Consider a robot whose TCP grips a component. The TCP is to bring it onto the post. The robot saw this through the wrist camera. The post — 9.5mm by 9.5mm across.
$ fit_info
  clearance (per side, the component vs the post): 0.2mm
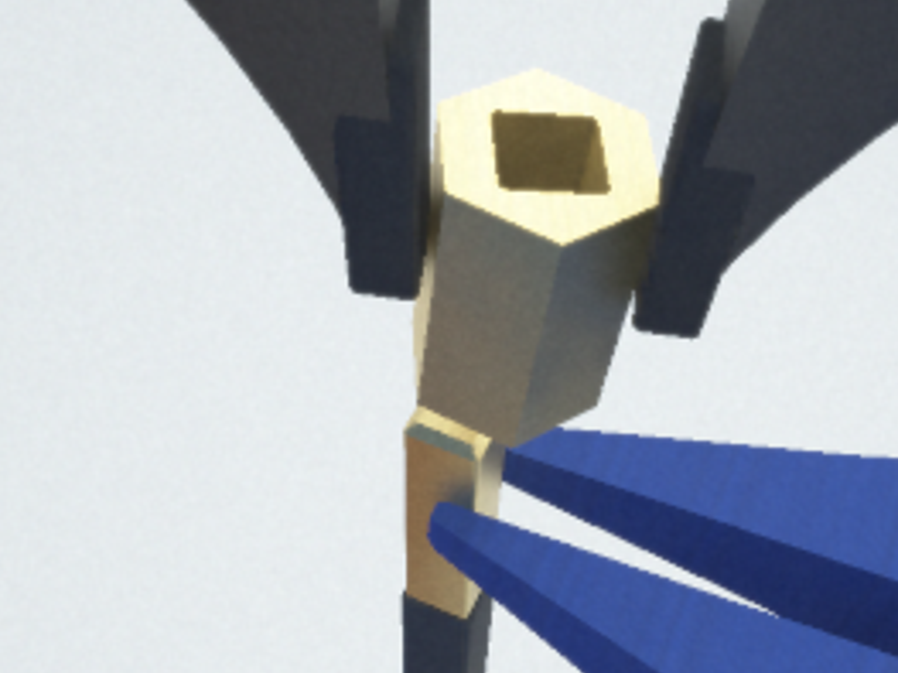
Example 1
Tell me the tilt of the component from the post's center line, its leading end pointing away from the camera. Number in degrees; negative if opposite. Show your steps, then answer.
Leading end at (503, 365)
30 mm back along its center line: (549, 153)
If it were straight, that would be at (522, 161)
The difference has a component of 11.0 px away from the camera
At about 8.38 px/mm, that's 11.0 / 8.38 = 1.3 mm
Its rear end leans asin(1.3 / 30) = 2° that way, so its leading end points toward the camera
=> -2
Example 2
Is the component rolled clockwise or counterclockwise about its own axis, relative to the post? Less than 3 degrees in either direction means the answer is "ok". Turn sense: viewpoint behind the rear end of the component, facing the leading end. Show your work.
Across its leading end, its midline runs from (414, 364) to (590, 367)
Matched to the post, that would run from (422, 331) to (584, 401)
So it's rolled about 28° counterclockwise
=> Counterclockwise
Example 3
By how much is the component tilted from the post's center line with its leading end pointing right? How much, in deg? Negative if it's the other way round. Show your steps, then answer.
Leading end at (503, 365)
30 mm back along its center line: (549, 153)
If it were straight, that would be at (522, 161)
The difference has a component of 26.2 px right
At about 11.57 px/mm, that's 26.2 / 11.57 = 2.3 mm
Its rear end leans asin(2.3 / 30) = 4° that way, so its leading end points left
=> -4
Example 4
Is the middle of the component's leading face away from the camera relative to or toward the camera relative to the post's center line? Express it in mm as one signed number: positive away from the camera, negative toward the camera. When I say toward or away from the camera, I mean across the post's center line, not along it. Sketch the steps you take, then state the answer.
Leading end at (503, 365), post at (457, 410)
Gap along the axis ≈ 12.2 mm
Pushed straight on, it lands at (497, 428)
Its miss has a component of 15.8 px toward the camera
Scale that way ≈ 7.35 px/mm
Offset = 15.8 / 7.35 = 2.1 mm
=> -2.1
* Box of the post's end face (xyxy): [410, 372, 503, 449]
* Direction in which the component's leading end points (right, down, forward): [-0.18, 0.56, 0.81]
